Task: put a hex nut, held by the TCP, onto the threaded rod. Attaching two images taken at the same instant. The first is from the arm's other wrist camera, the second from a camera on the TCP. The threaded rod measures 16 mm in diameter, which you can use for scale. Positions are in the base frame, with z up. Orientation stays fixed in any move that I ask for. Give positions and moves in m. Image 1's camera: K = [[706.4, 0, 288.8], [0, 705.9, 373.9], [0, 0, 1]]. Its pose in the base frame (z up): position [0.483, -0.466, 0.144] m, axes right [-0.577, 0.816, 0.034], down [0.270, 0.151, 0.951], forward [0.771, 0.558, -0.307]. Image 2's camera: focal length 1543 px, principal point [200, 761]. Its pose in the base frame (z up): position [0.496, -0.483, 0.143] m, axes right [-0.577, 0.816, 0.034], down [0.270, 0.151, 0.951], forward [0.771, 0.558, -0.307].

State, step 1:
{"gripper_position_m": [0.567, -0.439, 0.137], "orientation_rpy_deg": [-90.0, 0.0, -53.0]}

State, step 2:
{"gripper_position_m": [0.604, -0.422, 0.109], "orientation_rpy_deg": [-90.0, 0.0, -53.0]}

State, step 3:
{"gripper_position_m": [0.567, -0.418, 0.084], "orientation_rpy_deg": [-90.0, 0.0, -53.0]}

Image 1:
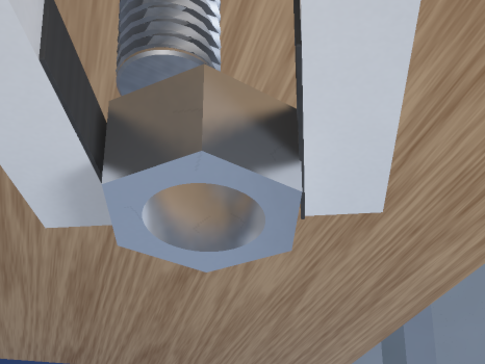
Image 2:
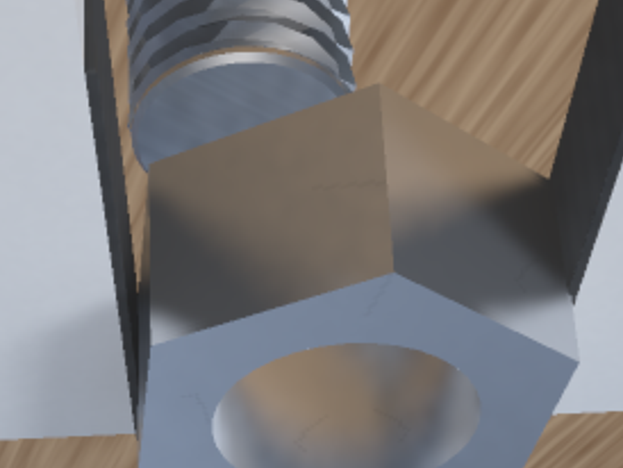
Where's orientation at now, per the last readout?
[-90.0, 0.0, -53.0]
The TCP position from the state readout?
[0.567, -0.418, 0.084]
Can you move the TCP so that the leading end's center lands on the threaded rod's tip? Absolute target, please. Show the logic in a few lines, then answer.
Now at [0.567, -0.418, 0.084]
Move by [0.004, -0.004, -0.009]
x: 0.567 + 0.004 = 0.571
y: -0.418 - 0.004 = -0.422
z: 0.084 - 0.009 = 0.075
=> [0.571, -0.422, 0.075]
